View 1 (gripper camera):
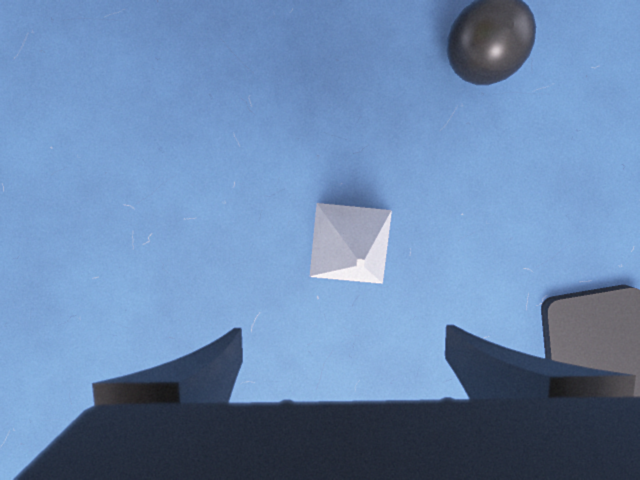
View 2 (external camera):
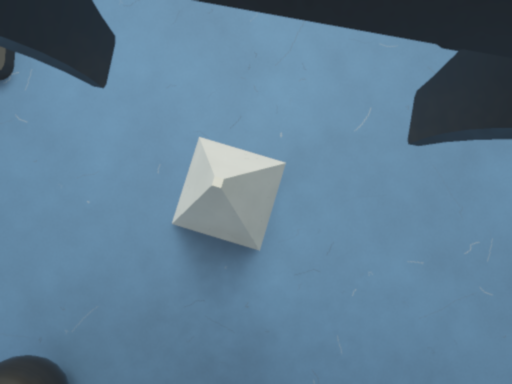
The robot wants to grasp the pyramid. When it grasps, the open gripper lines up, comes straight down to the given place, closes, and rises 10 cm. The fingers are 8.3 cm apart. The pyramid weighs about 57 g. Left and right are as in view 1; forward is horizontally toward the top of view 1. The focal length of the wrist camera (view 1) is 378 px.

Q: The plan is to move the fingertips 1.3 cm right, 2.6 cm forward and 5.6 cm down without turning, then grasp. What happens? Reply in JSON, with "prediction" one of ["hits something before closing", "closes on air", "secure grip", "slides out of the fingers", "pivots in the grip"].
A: {"prediction": "secure grip"}

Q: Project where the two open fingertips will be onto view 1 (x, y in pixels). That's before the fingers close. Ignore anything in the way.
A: [285, 254] and [437, 252]

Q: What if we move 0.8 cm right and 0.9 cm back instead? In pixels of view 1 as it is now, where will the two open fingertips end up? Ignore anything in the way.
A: [263, 363] and [463, 360]

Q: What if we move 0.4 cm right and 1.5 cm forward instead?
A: [252, 307] and [457, 304]

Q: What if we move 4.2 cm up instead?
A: [214, 403] and [492, 398]

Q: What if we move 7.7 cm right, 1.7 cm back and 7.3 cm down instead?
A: [394, 320] and [530, 318]
